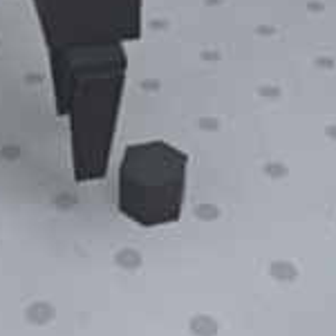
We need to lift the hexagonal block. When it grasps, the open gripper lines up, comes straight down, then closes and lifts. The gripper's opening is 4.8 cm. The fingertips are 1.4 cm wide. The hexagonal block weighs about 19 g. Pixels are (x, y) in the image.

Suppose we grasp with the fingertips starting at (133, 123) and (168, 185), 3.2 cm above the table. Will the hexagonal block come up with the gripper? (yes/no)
no
